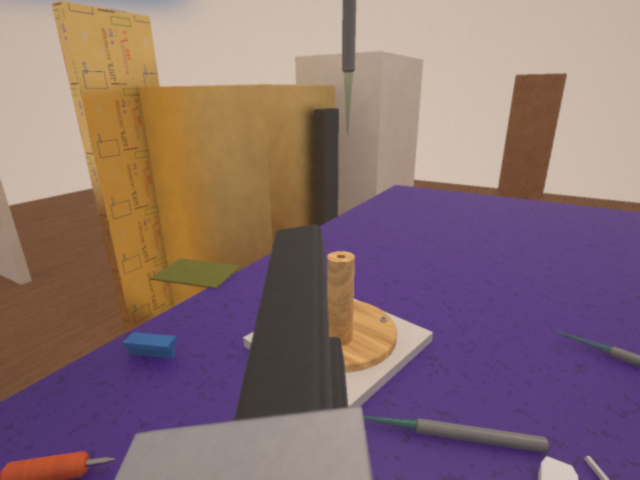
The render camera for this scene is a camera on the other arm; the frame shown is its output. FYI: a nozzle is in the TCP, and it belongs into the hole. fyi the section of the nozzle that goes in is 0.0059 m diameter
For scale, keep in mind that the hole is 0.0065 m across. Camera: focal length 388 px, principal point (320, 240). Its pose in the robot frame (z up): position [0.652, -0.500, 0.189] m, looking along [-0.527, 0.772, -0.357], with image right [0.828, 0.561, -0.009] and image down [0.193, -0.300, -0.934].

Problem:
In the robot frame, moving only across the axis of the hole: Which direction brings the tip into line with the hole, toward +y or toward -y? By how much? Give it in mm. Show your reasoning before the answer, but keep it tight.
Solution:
Move to the right ≈ -3.2 mm, along [0.86, 0.51, 0.00]
Move further from the camera ≈ -11.0 mm, along [-0.51, 0.86, 0.00]
y: -3.2 × 0.51 + -11.0 × 0.86 = -11.1 mm
Answer: -y, 11.1 mm
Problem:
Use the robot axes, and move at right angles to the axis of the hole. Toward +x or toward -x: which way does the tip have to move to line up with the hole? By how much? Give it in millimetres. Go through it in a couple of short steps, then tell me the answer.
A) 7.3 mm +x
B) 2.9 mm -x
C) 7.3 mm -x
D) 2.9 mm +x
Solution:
Move to the right ≈ -3.2 mm, along [0.86, 0.51, 0.00]
Move further from the camera ≈ -11.0 mm, along [-0.51, 0.86, 0.00]
x: -3.2 × 0.86 + -11.0 × -0.51 = 2.9 mm
Answer: D
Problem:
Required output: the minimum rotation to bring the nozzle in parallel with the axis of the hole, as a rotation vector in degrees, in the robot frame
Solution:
[0, 0, 0]
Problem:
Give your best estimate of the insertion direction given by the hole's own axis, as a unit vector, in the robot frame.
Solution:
[0.00, 0.00, -1.00]
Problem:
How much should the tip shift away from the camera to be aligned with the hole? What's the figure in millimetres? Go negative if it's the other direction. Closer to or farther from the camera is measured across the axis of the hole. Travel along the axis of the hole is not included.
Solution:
-11.0
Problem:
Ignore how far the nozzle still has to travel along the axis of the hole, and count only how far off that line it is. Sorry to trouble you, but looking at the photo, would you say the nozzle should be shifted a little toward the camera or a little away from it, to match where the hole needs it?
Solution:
toward
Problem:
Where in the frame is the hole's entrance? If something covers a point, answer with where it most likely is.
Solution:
(340, 256)
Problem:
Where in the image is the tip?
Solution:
(347, 134)
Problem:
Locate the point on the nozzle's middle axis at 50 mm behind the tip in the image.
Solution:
(348, 48)
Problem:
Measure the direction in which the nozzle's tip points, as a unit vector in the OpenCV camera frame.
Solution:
[0.01, 0.93, 0.36]
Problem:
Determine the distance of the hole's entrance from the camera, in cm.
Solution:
26.9 cm
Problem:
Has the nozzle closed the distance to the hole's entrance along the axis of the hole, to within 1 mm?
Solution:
No
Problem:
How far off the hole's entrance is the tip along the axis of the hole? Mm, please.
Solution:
80.7 mm
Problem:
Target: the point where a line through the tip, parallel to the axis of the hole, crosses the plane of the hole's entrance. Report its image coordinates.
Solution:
(345, 250)
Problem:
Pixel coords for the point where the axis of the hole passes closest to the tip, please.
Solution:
(342, 136)
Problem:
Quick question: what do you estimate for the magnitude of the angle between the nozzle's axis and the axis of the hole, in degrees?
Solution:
0°
